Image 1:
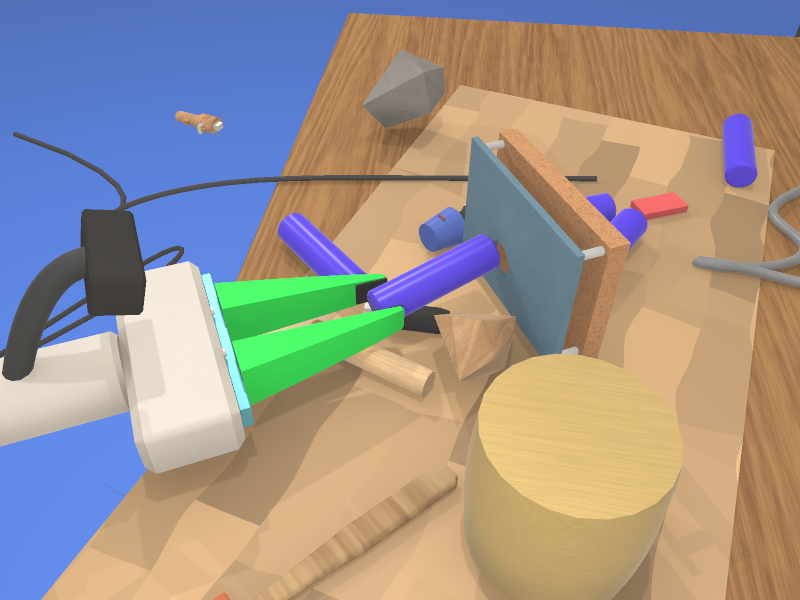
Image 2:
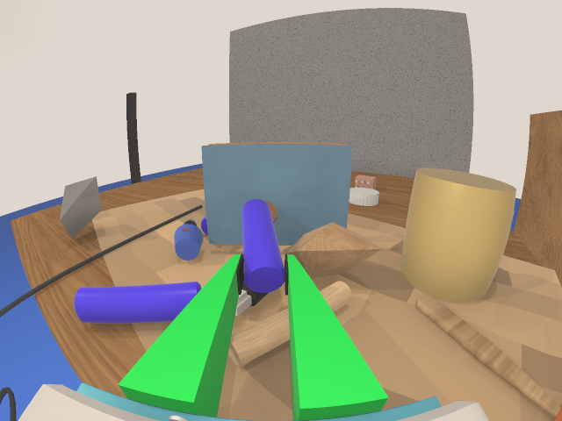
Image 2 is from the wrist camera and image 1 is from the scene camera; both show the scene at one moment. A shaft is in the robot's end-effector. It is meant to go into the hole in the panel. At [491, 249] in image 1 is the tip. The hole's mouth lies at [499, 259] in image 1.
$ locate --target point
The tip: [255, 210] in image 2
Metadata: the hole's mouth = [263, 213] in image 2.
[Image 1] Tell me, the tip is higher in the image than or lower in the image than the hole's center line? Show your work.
Tip at [491, 249], hole at [499, 259]
Gap along the axis ≈ 3.0 mm
Pushed straight in, it lands at [495, 248]
Its miss has a component of 10.9 px up in the image
Scale that way ≈ 1.6 px/mm
Offset = 10.9 / 1.6 = 6.8 mm
Answer: higher

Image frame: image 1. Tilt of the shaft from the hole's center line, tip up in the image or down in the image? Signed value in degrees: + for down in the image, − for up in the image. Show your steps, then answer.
Tip at [491, 249]
50 mm back along its center line: [422, 285]
If it were straight, that would be at [417, 268]
The difference has a component of 17.7 px down in the image
At about 1.64 px/mm, that's 17.7 / 1.64 = 10.8 mm
Its rear end leans asin(10.8 / 50) = 12° that way, so its tip points up in the image
Answer: -12

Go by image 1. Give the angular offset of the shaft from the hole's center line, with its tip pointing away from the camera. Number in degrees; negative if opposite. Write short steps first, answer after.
If it were straight, the shaft would be seen about 66° from end-on
It's seen about 68° from end-on
Its rear end leans 68 - 66 = 2° farther from the camera, so its tip points closer to the camera
Answer: -2

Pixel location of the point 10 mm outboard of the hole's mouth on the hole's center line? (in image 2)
[262, 217]

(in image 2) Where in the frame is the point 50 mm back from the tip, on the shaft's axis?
[260, 245]

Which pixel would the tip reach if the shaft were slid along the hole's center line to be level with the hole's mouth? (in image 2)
[256, 209]

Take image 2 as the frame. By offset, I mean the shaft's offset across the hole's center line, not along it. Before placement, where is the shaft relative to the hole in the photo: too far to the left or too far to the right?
It's too far to the left.

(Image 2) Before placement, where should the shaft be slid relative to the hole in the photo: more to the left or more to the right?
It should be slid more to the right.
